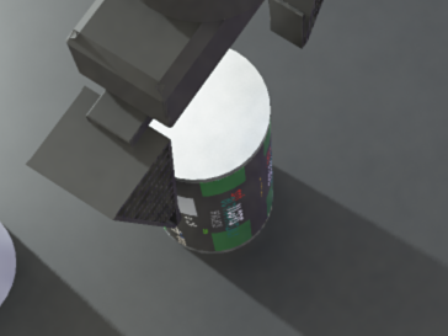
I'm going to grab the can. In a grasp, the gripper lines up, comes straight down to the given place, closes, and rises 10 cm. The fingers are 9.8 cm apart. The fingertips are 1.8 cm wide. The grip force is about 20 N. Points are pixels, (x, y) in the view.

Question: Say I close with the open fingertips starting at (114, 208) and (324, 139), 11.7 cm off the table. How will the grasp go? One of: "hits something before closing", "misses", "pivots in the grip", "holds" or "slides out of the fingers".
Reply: slides out of the fingers
